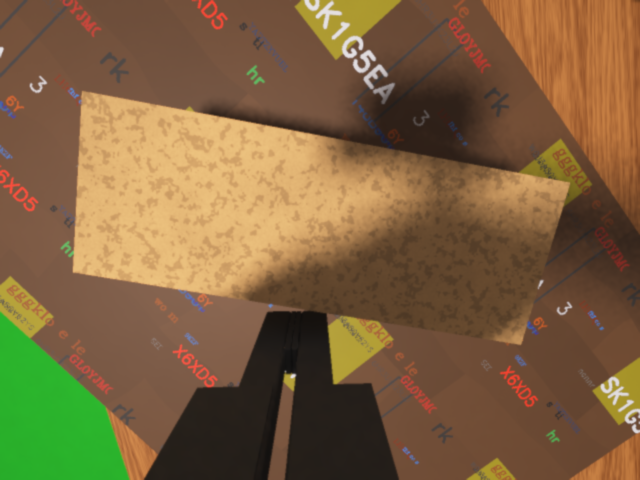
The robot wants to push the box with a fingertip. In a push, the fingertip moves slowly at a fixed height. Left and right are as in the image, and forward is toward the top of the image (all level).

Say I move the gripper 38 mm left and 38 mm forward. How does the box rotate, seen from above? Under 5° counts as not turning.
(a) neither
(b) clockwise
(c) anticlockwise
b
